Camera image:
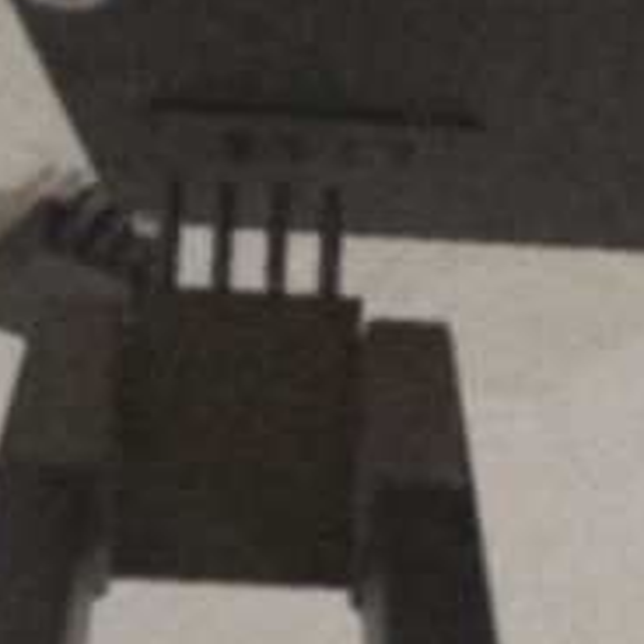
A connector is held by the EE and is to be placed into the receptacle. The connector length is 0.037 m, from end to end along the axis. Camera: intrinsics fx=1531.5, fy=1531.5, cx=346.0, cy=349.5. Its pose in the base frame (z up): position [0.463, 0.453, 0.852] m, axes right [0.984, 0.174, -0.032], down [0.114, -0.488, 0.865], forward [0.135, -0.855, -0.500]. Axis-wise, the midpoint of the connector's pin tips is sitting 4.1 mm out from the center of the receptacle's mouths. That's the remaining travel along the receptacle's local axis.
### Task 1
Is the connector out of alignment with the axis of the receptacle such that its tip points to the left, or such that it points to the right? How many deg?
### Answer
0°

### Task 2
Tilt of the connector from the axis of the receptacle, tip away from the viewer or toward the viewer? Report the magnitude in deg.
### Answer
0°

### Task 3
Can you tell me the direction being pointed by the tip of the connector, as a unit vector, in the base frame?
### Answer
[-0.05, 0.37, -0.93]

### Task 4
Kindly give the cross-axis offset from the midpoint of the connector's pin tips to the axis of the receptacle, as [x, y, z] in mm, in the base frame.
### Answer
[5.7, 1.6, 0.4]

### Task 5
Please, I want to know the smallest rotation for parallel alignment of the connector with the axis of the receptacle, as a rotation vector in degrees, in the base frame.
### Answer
[0, 0, 0]

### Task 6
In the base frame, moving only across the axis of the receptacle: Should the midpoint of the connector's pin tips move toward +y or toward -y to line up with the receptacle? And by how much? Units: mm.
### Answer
+y, 2 mm

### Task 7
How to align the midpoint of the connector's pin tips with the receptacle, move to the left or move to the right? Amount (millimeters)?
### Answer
Right, 6 mm

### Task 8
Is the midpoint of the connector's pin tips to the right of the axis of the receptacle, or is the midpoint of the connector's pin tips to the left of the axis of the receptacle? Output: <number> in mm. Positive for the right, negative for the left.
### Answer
-6

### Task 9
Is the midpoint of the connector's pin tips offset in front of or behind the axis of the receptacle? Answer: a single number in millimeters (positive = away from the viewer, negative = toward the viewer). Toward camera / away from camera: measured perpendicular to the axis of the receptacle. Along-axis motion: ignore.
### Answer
1

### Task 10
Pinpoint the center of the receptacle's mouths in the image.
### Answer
(317, 150)

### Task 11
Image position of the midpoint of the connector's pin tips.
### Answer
(253, 191)

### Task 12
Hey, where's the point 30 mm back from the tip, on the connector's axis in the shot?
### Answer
(234, 506)

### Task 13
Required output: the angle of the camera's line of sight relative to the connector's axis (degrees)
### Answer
76°

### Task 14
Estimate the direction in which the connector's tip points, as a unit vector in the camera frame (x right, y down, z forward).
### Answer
[0.05, -0.99, 0.14]

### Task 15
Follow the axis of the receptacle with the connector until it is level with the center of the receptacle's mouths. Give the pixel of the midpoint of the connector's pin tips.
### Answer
(255, 149)

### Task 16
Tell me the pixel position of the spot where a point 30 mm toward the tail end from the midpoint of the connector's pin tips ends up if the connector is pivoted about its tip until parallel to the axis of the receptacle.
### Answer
(234, 506)
